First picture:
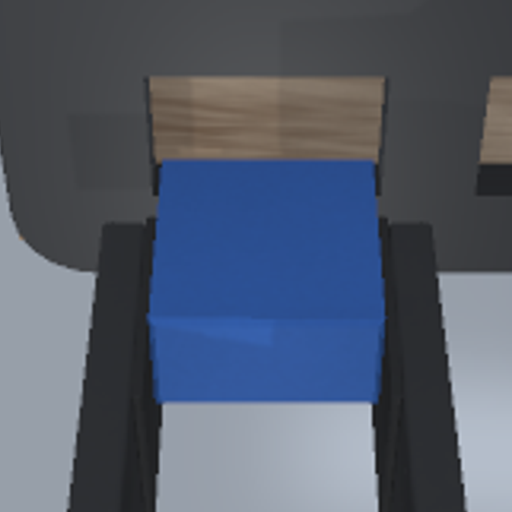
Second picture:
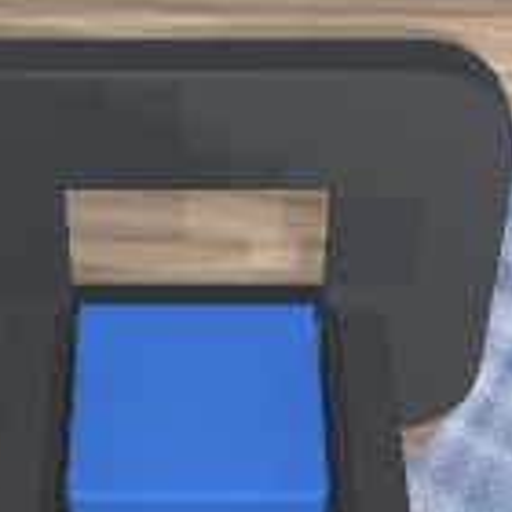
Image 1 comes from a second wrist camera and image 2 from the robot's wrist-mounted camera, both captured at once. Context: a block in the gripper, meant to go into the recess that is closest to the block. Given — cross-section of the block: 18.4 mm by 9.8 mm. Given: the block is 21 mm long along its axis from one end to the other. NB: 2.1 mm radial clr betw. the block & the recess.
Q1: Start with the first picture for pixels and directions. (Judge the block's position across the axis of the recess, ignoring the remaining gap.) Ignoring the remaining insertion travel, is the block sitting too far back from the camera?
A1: No.
